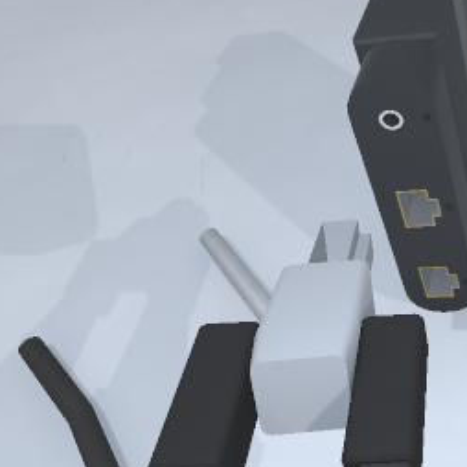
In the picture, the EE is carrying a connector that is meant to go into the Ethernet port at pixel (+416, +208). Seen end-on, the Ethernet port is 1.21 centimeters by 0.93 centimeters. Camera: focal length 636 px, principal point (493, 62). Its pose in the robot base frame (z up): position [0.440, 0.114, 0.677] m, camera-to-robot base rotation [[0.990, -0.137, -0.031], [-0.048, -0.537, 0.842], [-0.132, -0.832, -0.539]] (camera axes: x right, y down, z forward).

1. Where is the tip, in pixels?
(343, 246)

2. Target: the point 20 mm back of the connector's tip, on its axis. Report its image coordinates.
(324, 315)

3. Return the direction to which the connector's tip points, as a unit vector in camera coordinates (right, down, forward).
[-0.07, -0.29, 0.96]

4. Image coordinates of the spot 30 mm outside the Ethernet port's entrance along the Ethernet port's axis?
(396, 312)

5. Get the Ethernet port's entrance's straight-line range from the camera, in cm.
16.7 cm

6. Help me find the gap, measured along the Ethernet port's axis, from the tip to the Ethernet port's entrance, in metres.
0.0322

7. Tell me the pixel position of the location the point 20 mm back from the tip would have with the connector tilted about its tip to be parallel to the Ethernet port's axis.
(315, 341)

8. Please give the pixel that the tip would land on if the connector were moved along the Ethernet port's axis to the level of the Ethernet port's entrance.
(375, 138)

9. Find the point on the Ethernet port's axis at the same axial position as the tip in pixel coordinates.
(394, 321)

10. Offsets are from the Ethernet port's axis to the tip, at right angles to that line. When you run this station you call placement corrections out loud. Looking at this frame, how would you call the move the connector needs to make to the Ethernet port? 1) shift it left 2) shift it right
2

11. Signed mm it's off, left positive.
13.5 mm

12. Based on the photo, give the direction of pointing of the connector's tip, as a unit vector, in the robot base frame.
[-0.06, 0.96, -0.27]

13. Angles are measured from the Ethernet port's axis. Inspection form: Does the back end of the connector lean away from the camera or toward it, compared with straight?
The back end leans 17° toward the camera.

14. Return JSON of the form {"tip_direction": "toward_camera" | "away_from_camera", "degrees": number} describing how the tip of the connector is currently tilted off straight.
{"tip_direction": "away_from_camera", "degrees": 17}

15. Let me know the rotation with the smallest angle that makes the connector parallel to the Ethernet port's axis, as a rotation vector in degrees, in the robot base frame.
[15, -1, -8]

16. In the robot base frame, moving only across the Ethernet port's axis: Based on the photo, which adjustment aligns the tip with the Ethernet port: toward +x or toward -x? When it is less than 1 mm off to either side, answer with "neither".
+x

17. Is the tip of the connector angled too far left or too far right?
Too far left

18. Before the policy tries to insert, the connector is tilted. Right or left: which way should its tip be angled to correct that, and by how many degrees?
Right, 2 degrees

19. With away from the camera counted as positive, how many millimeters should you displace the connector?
20.3 mm

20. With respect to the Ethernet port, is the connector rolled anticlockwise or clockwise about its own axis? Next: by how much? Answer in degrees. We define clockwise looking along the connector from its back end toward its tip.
5° clockwise
